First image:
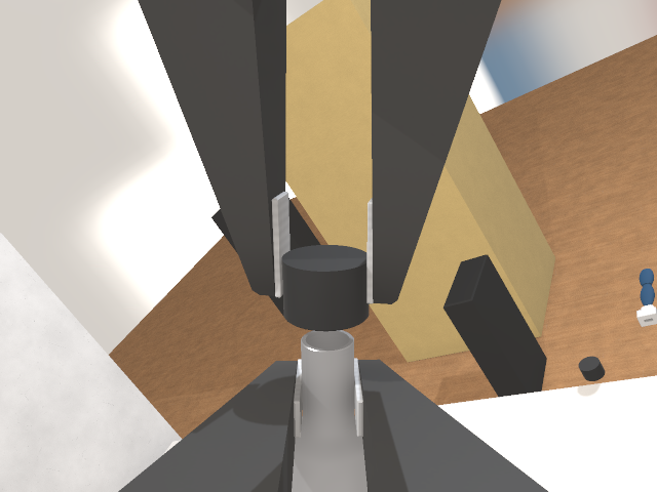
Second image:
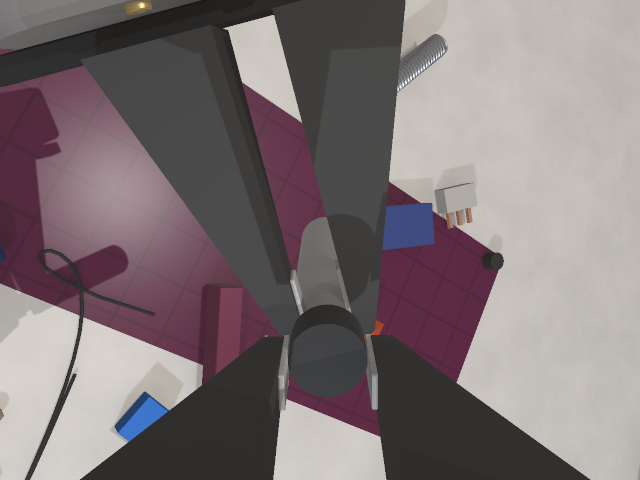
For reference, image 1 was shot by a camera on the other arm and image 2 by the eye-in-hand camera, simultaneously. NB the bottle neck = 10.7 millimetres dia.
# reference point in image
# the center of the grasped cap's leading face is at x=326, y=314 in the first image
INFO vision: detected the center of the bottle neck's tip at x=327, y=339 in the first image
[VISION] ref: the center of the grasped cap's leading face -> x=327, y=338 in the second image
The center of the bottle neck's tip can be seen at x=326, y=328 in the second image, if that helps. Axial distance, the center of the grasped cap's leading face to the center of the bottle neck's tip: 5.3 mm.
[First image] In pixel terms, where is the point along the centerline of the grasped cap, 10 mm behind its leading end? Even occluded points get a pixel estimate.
x=325, y=265

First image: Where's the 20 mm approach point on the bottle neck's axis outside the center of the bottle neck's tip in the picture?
x=326, y=242

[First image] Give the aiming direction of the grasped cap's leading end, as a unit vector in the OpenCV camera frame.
[0.01, 0.96, 0.29]

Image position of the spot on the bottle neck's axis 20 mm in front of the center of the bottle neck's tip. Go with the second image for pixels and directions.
x=326, y=366

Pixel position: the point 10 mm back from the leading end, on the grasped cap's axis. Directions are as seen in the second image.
x=327, y=357

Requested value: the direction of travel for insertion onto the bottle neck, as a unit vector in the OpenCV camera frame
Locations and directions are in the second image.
[0.01, -0.24, 0.97]

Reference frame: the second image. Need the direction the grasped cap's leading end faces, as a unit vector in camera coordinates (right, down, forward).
[0.01, -0.24, 0.97]

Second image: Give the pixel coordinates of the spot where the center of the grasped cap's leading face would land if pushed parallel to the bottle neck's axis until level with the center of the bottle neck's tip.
x=327, y=329

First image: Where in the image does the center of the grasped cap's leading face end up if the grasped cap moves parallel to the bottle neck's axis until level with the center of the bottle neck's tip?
x=326, y=338

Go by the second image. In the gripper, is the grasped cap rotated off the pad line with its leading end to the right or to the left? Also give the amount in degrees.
0 deg

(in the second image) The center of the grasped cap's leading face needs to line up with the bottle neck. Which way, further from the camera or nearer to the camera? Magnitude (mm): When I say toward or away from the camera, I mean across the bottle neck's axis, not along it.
0 mm
